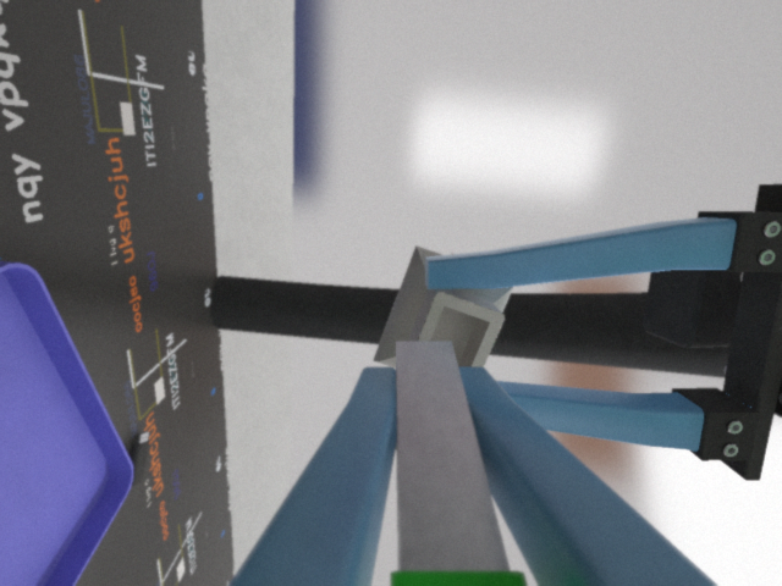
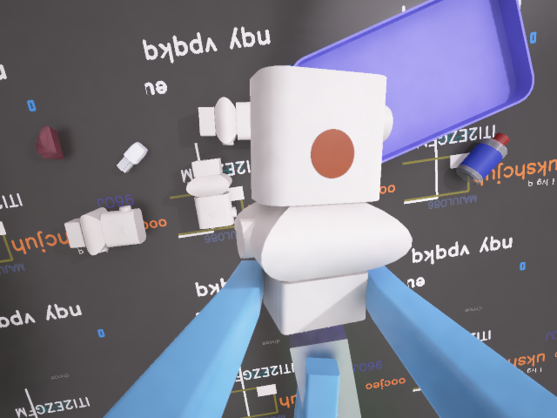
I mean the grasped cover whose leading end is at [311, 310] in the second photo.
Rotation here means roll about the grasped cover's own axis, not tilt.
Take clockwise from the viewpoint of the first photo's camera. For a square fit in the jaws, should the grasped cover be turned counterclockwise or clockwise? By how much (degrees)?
19.9° counterclockwise
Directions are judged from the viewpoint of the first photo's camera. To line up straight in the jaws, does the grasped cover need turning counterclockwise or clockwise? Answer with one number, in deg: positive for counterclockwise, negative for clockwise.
+19.9
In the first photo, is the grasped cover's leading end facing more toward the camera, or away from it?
toward
